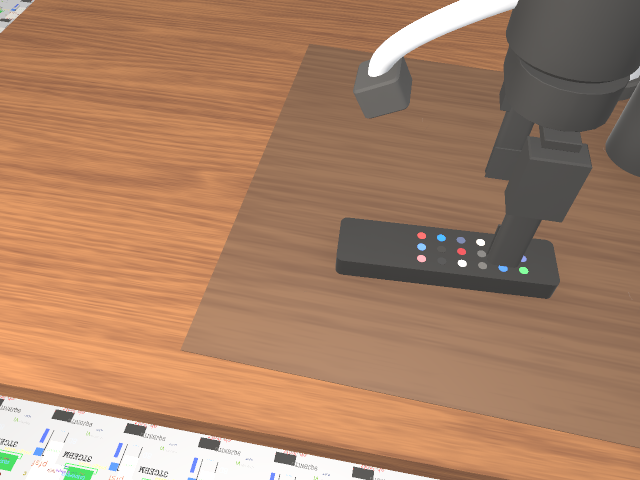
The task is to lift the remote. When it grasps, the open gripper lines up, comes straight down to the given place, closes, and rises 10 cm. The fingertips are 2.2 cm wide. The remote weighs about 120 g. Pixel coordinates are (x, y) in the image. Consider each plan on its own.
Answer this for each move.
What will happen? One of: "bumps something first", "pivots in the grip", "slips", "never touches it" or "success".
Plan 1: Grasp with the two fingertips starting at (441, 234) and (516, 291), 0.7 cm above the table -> bumps something first
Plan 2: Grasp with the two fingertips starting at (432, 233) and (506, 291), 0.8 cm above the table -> bumps something first
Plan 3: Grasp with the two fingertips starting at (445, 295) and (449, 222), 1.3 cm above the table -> success
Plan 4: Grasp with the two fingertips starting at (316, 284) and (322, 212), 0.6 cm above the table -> never touches it
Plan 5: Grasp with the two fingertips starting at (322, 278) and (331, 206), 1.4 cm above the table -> slips
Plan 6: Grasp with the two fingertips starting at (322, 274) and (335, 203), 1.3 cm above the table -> slips
